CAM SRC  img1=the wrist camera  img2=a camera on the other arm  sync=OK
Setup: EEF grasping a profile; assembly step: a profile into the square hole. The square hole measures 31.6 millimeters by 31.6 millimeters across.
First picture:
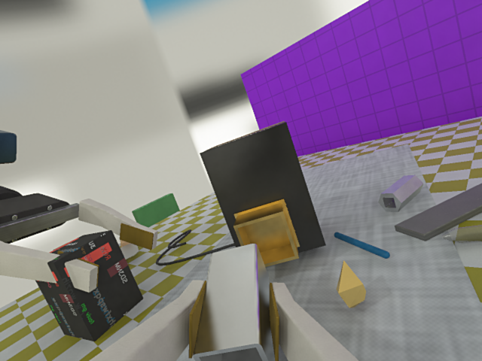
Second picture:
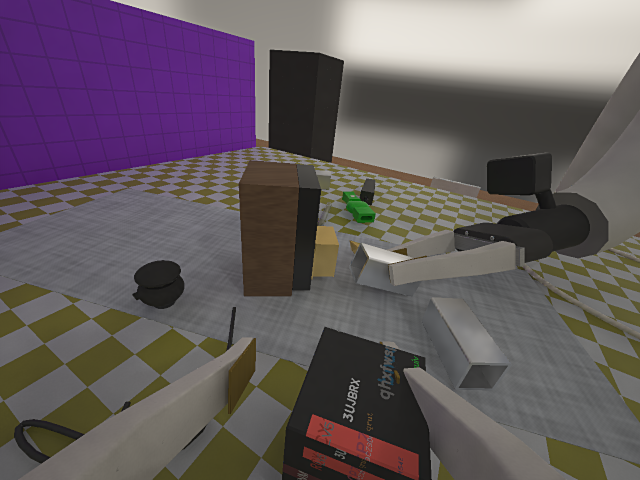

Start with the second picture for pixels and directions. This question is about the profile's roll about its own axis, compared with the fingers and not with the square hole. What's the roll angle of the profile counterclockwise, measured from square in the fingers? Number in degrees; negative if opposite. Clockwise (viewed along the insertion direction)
18
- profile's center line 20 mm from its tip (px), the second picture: [376, 267]
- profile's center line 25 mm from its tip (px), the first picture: [239, 298]
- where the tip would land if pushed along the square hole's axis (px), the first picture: [243, 250]
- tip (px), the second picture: [358, 262]

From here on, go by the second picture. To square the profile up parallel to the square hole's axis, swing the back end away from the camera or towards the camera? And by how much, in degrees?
8 degrees towards

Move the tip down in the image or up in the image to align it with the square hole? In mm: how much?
10 mm up

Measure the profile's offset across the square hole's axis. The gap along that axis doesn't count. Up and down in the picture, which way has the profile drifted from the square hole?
Down
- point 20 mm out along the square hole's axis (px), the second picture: [353, 251]
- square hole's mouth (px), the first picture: [266, 242]
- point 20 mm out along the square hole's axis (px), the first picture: [265, 255]

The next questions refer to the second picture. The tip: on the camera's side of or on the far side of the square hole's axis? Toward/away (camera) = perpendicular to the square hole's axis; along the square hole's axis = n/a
camera's side
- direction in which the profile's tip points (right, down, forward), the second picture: [-0.93, -0.26, -0.26]

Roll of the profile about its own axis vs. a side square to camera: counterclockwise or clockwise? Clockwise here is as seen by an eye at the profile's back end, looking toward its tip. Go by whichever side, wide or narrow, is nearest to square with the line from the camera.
counterclockwise
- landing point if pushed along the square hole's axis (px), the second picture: [336, 261]
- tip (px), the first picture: [240, 265]

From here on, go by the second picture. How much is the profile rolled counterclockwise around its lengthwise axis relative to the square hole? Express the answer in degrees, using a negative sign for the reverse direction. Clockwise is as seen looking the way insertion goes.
-3
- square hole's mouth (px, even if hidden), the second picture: [333, 251]
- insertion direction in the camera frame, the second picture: [-0.99, -0.04, -0.14]
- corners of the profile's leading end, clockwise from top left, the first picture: [209, 253], [256, 242], [269, 277], [225, 286]

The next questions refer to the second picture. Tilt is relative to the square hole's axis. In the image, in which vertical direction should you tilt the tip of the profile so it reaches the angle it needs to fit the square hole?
Down
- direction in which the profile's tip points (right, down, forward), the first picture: [0.03, -0.45, 0.89]

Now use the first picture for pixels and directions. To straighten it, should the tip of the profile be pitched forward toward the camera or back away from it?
The tip should be pitched back away from the camera.

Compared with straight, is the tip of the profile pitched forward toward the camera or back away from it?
The tip is pitched forward toward the camera.
